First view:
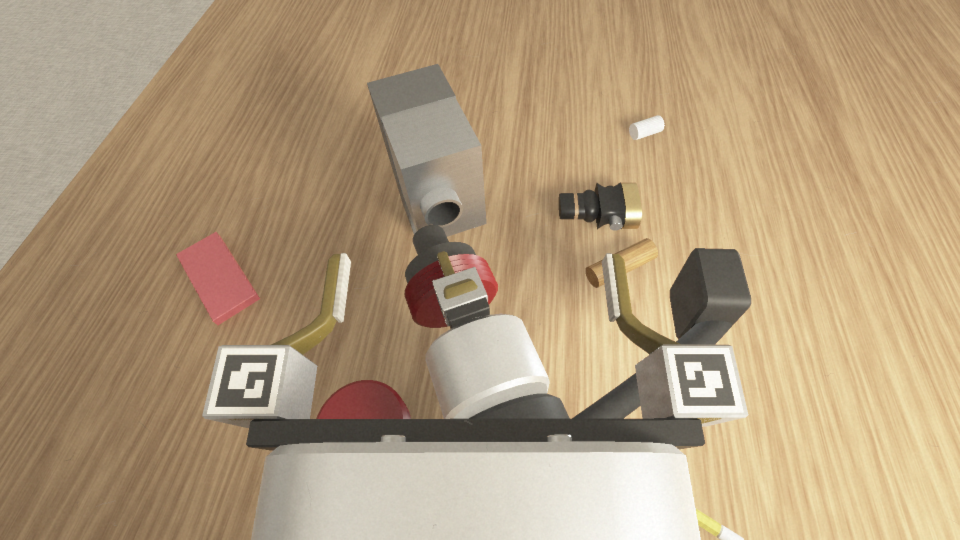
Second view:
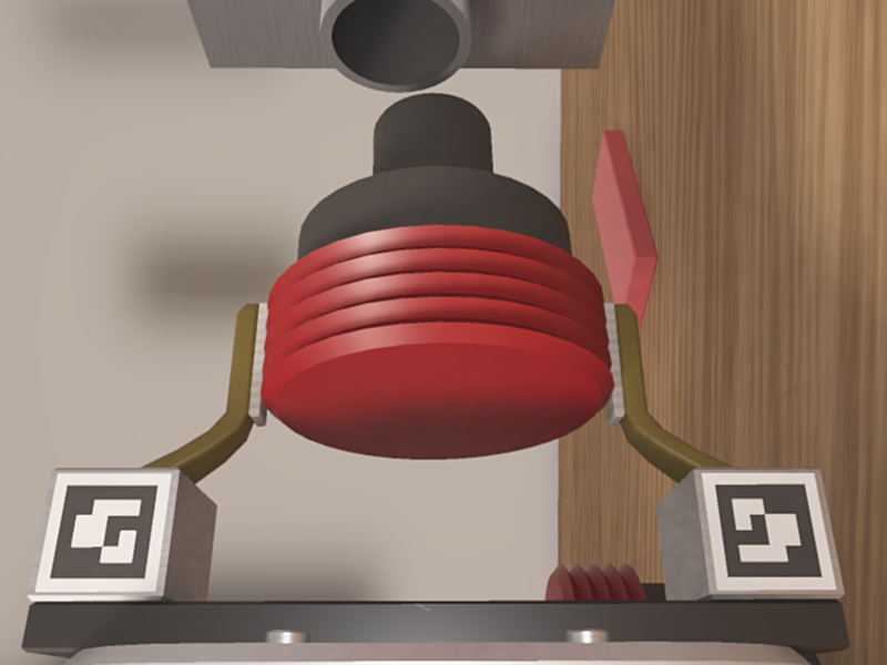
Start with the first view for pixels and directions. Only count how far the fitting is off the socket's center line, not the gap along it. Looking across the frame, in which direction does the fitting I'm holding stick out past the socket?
To the left.
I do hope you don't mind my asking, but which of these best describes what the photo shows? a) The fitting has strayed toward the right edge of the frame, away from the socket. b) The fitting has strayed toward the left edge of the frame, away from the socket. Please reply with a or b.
b
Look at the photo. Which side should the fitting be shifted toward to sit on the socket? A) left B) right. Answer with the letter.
B
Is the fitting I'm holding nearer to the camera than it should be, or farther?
It's farther than it should be.
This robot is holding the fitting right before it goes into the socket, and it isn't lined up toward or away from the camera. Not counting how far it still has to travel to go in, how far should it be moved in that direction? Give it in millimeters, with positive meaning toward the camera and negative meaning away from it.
+4.5 mm
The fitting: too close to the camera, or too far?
Too far
